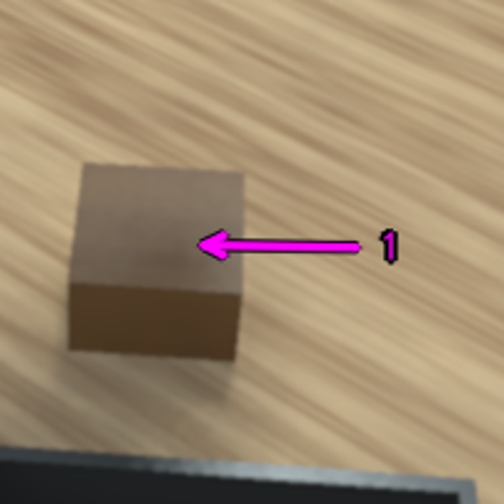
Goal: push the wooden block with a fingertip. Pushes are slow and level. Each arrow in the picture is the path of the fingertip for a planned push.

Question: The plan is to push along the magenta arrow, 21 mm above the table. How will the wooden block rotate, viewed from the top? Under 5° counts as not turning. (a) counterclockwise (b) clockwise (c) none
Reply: c

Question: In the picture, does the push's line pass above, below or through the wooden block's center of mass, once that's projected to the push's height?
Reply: Through it

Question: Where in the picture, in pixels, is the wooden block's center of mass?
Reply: (157, 260)

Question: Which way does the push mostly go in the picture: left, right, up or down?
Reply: left

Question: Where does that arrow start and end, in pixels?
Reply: From (356, 247) to (203, 245)
